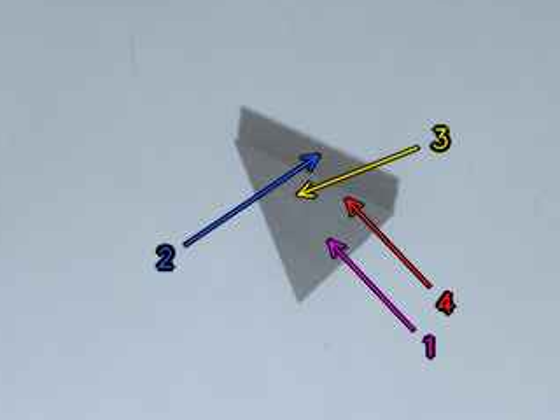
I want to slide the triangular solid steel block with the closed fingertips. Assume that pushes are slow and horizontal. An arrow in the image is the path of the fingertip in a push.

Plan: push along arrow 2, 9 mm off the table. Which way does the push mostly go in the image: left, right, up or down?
right

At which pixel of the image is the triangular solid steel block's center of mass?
[309, 218]

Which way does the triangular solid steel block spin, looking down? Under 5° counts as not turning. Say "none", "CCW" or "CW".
CW
